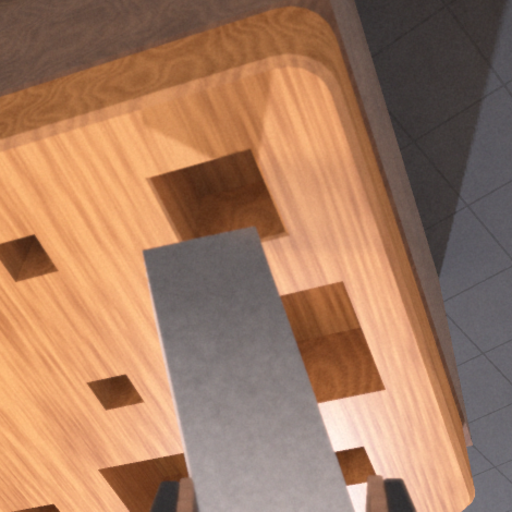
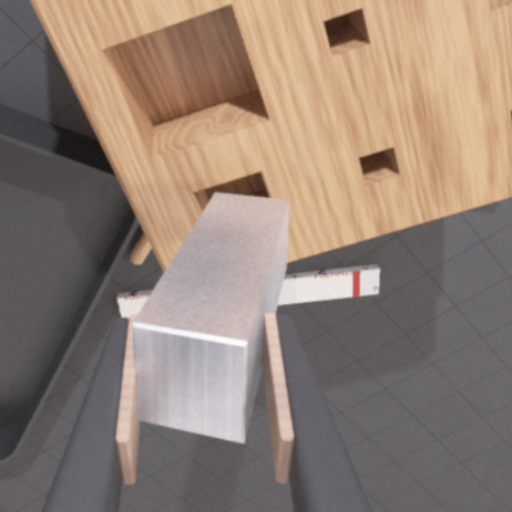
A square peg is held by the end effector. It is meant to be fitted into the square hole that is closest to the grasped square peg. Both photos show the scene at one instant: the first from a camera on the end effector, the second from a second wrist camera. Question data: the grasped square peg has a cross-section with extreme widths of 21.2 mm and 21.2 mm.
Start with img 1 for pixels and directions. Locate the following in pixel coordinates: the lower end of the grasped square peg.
(202, 270)
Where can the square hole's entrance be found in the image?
(218, 207)
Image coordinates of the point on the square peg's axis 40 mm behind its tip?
(255, 463)
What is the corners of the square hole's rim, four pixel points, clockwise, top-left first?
(148, 179), (250, 150), (286, 234), (190, 258)
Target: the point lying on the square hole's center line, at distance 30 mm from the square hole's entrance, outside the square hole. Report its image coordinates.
(204, 308)
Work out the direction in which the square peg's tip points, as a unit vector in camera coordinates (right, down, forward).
[-0.27, -0.72, 0.64]
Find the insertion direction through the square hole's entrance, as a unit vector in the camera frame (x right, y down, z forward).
[0.04, -0.59, 0.81]
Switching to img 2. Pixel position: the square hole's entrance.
(237, 210)
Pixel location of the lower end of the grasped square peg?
(250, 229)
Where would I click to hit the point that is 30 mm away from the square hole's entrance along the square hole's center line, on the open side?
(249, 276)
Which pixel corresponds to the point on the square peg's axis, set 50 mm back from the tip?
(209, 331)
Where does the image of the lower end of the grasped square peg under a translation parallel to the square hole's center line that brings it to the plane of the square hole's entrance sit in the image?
(244, 199)
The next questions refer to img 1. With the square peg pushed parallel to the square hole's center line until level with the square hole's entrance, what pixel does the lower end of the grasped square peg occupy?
(209, 222)
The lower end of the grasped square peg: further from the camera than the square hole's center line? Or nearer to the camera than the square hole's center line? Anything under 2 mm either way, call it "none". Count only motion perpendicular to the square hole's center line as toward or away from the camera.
further
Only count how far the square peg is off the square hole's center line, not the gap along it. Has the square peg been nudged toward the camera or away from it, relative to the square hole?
Away from it
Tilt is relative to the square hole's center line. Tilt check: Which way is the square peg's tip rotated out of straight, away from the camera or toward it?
The tip is rotated 9° toward the camera.
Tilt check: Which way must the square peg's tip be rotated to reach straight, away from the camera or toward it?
The tip must be rotated 9° away from the camera.
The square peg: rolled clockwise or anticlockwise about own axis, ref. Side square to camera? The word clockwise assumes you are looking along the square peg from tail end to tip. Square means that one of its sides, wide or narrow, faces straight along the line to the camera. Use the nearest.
clockwise
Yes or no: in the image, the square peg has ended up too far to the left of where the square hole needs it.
Yes
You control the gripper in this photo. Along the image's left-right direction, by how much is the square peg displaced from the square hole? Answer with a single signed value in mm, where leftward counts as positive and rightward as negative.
+1.4 mm
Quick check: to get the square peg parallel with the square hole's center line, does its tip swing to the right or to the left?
right
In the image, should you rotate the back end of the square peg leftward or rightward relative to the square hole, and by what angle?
Leftward, 19°
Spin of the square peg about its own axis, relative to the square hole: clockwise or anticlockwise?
clockwise
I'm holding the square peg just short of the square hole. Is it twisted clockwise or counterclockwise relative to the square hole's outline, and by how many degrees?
Clockwise, 18 degrees.
